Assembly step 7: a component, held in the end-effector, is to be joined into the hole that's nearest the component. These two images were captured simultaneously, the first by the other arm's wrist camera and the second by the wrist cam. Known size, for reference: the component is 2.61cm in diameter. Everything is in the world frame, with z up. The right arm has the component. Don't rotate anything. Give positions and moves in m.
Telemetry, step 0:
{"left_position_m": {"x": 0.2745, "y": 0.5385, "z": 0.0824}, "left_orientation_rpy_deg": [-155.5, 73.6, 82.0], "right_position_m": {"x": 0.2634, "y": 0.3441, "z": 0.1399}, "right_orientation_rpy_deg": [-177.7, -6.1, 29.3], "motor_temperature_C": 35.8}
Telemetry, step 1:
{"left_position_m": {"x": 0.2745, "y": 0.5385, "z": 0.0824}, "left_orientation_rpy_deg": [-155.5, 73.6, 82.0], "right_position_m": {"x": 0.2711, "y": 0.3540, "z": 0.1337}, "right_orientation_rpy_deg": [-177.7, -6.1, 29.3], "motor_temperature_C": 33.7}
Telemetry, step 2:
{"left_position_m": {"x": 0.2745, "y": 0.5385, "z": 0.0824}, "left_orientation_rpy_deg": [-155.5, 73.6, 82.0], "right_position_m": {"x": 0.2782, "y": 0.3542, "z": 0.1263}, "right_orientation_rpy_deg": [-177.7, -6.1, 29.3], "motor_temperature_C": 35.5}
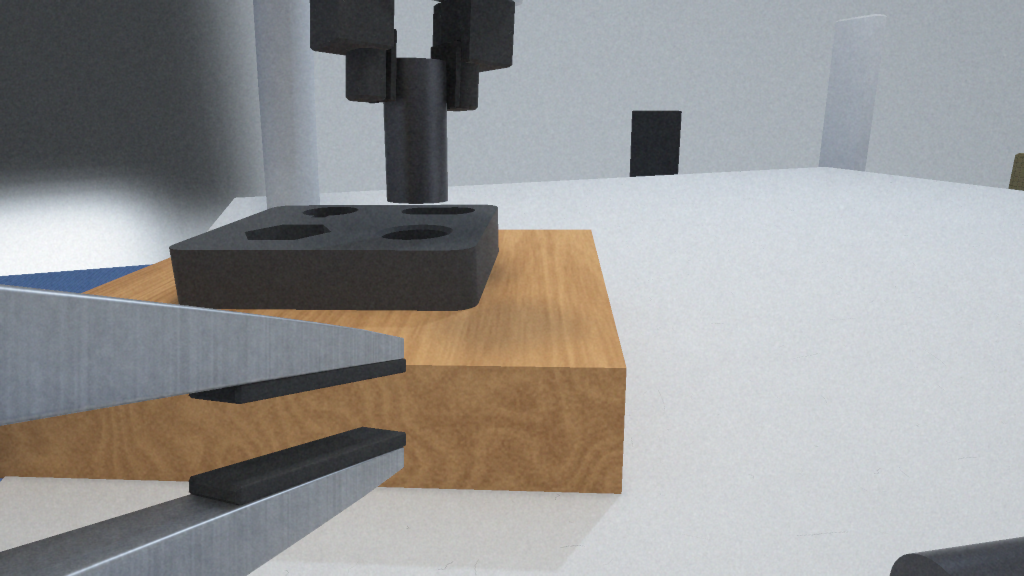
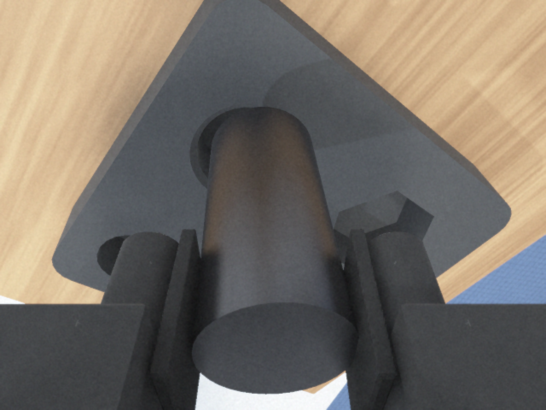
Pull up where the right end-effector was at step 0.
{"x": 0.2634, "y": 0.3441, "z": 0.1399}

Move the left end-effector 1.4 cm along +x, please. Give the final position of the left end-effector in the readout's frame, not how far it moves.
{"x": 0.2885, "y": 0.5385, "z": 0.0824}

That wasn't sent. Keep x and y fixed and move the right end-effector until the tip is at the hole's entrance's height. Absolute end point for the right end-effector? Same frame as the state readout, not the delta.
{"x": 0.2782, "y": 0.3542, "z": 0.1105}
